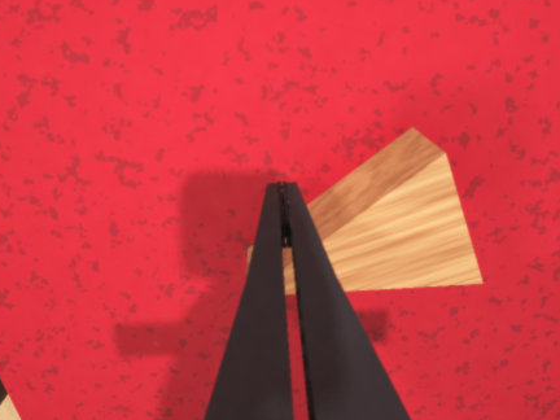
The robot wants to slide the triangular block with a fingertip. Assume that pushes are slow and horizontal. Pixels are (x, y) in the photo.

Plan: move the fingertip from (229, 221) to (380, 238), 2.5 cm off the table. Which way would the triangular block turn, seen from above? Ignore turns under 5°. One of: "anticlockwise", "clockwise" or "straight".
anticlockwise
